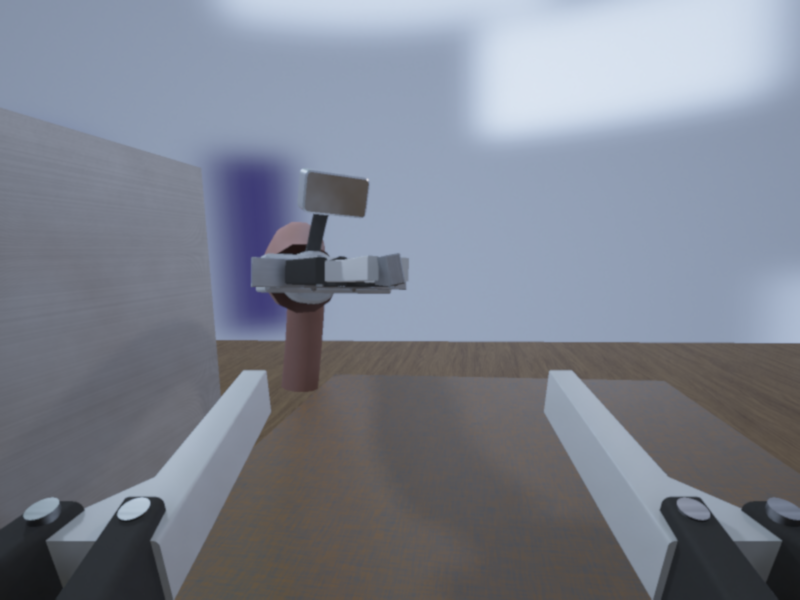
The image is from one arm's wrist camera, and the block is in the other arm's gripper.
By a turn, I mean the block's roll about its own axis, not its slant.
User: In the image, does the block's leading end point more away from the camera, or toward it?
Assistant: Toward

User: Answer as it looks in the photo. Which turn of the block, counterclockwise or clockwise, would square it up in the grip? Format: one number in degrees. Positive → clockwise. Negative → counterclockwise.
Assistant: 12.6
